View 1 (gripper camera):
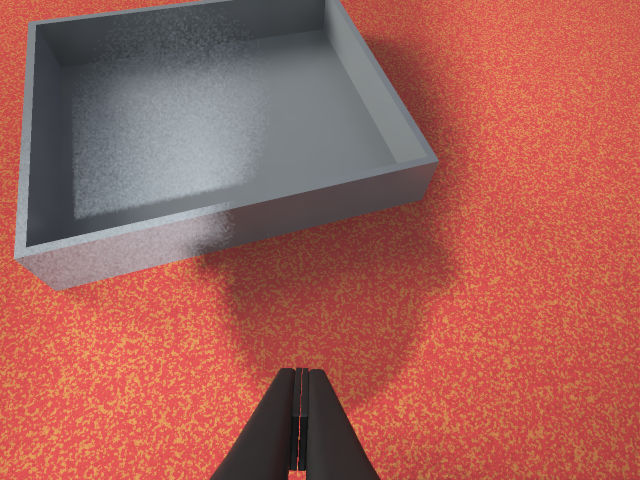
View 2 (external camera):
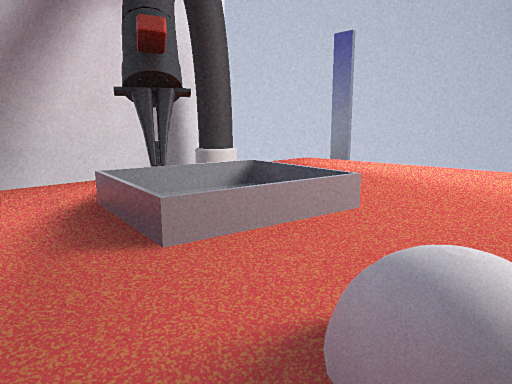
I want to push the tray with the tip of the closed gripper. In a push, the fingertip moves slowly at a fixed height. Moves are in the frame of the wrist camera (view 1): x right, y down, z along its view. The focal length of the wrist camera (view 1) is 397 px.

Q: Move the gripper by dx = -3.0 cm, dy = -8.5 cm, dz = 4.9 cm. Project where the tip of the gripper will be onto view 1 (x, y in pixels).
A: (242, 173)

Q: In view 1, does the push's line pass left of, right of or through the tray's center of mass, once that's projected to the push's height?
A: Through it

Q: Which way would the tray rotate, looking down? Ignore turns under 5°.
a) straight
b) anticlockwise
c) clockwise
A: a
